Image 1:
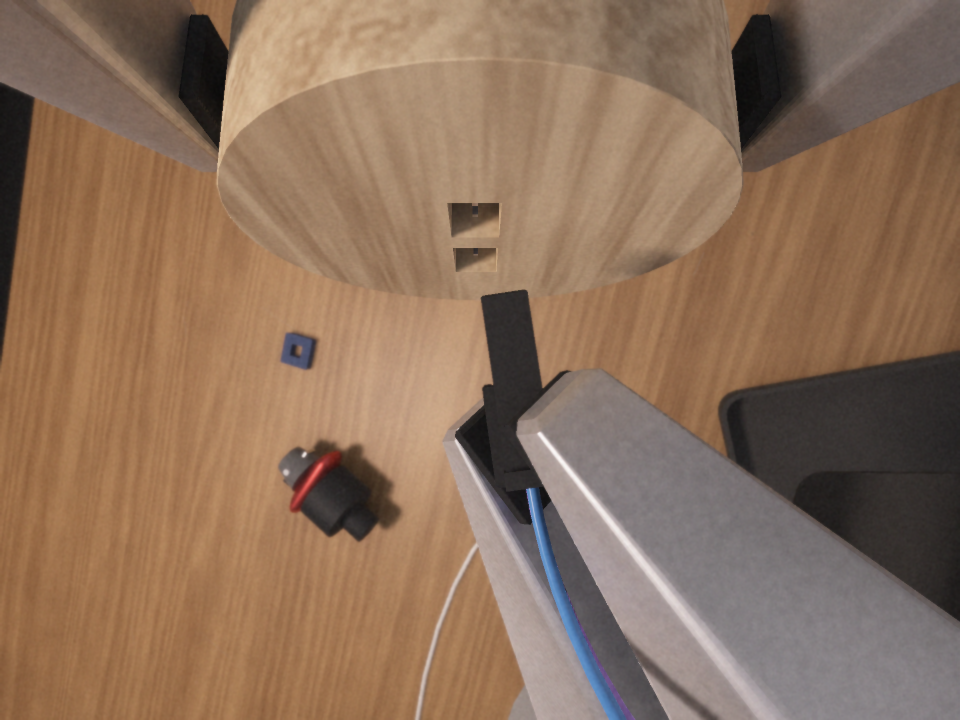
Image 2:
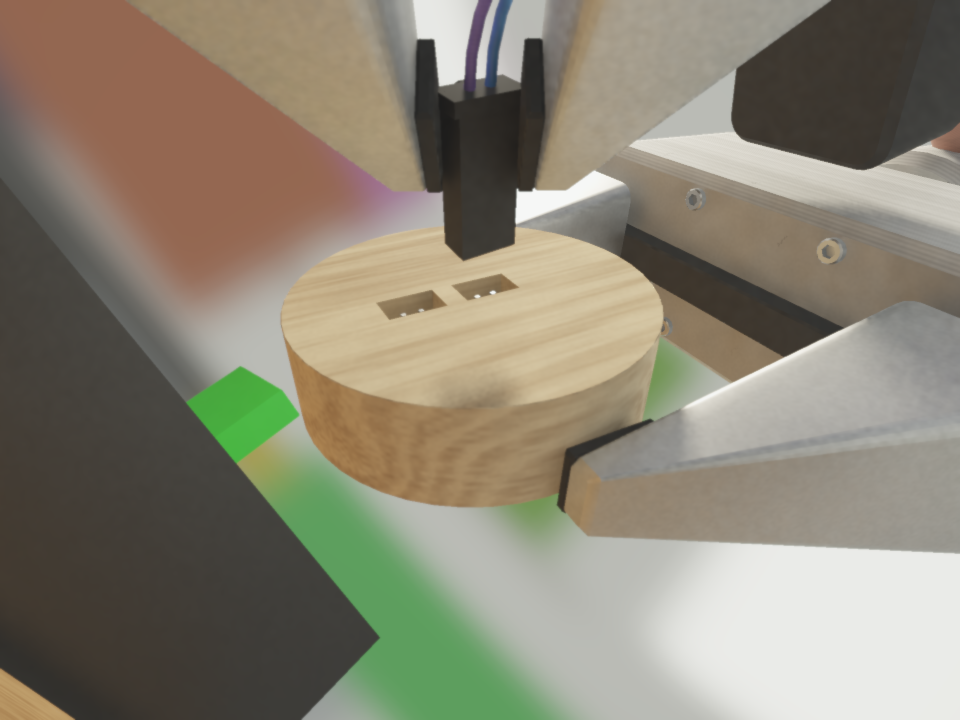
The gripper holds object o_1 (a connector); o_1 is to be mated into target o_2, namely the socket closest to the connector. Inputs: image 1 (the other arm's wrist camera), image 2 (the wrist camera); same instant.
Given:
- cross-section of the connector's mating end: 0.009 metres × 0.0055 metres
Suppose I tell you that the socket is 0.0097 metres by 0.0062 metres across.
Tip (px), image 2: [479, 245]
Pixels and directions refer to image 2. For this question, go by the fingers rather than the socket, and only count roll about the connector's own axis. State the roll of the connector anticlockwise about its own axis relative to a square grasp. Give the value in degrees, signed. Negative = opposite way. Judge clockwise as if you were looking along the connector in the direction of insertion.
31
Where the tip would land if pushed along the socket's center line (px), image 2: [479, 299]
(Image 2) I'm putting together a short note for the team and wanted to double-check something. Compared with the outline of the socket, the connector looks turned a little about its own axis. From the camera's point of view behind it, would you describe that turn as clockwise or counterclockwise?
Counterclockwise
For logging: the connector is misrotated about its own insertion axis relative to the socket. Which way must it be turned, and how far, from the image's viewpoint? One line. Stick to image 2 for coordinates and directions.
clockwise 3 degrees
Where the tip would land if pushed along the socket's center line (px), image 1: [503, 231]
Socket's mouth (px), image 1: [474, 221]
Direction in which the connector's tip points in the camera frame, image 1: [-0.14, -0.98, 0.12]
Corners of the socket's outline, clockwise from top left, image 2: [450, 285], [501, 273], [519, 287], [467, 300]
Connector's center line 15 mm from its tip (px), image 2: [479, 147]
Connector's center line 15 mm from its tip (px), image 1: [522, 420]
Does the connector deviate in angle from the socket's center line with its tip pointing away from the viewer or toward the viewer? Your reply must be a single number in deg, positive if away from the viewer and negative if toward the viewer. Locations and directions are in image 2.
9
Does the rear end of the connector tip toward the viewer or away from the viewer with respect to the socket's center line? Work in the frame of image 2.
Toward
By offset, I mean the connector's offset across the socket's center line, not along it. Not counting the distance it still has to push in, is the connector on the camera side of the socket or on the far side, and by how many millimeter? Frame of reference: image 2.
On the camera side, 4.5 mm.
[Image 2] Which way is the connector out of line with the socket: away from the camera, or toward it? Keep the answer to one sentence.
It is out of line toward the camera.
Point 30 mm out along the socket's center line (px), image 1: [474, 472]
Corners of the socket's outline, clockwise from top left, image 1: [447, 203], [501, 203], [499, 237], [451, 237]
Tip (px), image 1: [503, 300]
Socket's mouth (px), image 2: [485, 286]
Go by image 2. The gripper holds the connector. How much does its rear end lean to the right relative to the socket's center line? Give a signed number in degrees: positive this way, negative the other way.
0
